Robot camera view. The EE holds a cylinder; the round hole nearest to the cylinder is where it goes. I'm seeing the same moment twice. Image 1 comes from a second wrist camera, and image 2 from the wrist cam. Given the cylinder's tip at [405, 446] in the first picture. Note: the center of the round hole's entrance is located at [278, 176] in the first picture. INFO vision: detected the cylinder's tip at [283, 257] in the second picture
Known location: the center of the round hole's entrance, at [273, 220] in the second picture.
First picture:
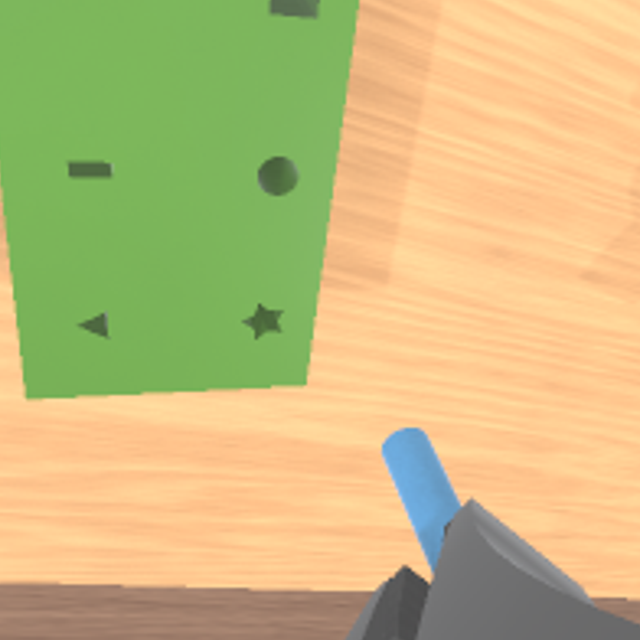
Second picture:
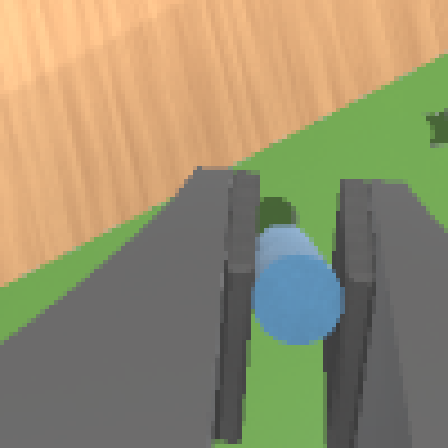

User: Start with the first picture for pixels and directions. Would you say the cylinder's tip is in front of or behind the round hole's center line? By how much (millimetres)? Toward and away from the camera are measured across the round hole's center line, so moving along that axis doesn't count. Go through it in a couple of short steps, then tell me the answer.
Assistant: Tip at [405, 446], round hole at [278, 176]
Gap along the axis ≈ 77.2 mm
Pushed straight in, it lands at [280, 173]
Its miss has a component of 1.5 px toward the viewer
Scale that way ≈ 4.91 px/mm
Offset = 1.5 / 4.91 = 0.3 mm
Answer: 0.3 mm in front

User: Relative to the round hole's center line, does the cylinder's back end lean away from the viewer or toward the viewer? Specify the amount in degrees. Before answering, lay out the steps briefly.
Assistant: If it were straight, the cylinder would be seen about 47° from end-on
It's seen about 47° from end-on
Its back end leans 47 - 47 = 0°
Answer: 0 degrees

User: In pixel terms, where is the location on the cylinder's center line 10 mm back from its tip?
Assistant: [429, 499]

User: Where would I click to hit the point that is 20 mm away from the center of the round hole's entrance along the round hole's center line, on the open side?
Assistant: [302, 230]

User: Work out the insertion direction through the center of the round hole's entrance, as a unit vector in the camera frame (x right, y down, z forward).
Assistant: [-0.32, -0.68, 0.66]

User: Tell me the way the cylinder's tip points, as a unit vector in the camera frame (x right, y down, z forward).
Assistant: [-0.32, -0.68, 0.66]

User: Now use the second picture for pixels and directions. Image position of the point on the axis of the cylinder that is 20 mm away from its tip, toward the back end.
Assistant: [289, 275]

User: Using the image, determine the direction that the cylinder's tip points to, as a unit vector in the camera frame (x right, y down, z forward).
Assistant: [0.02, 0.05, 1.00]

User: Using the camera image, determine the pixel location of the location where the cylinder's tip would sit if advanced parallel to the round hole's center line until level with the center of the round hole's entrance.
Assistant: [269, 219]
